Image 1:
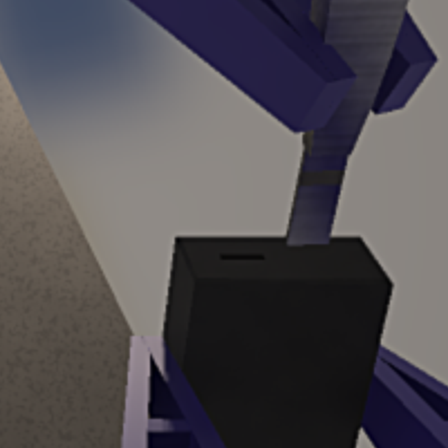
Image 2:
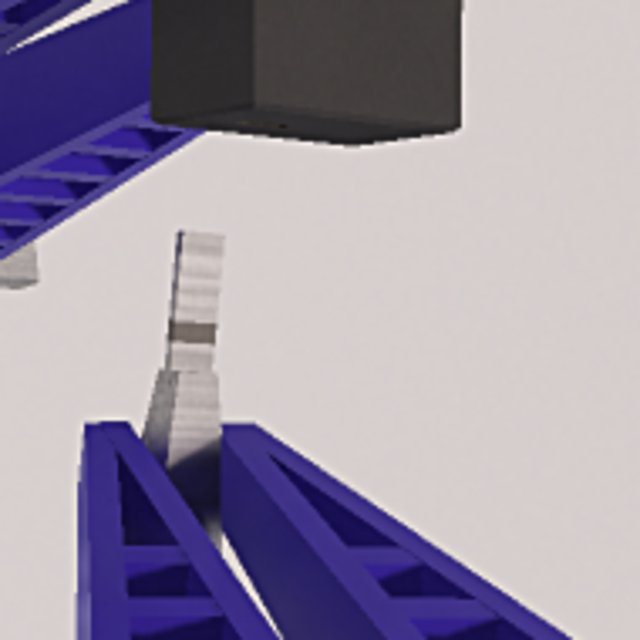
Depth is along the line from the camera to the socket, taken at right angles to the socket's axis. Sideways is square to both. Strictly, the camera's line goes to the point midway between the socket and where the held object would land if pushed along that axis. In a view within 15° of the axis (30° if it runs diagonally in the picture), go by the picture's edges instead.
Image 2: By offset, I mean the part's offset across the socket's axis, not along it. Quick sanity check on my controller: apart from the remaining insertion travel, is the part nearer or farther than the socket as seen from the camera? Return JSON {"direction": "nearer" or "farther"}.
{"direction": "farther"}

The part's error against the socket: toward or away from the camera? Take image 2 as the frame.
Away

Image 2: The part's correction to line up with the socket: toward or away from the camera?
Toward

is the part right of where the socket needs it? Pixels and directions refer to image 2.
no

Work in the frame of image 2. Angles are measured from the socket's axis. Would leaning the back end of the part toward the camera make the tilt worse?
No

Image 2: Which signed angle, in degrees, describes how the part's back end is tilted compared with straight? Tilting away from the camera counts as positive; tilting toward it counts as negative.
+3°

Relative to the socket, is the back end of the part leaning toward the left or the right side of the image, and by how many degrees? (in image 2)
Toward the left side, 5 degrees

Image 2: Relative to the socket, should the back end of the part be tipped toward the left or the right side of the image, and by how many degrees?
Toward the right side, 5 degrees
